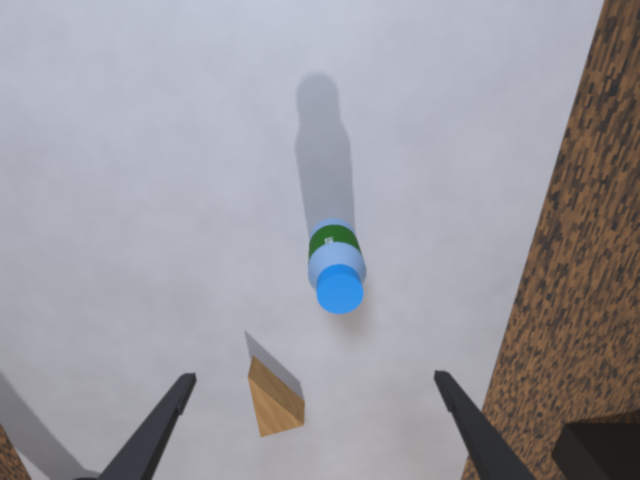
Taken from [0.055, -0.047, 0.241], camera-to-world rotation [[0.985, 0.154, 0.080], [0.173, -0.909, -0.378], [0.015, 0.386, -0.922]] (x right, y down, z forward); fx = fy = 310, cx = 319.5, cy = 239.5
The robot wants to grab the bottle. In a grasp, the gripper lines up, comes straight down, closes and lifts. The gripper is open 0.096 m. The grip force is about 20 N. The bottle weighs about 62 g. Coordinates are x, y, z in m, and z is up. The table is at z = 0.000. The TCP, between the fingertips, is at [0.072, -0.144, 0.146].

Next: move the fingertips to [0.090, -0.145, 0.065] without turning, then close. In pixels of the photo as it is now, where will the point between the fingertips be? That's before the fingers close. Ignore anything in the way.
[342, 280]

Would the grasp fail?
No.
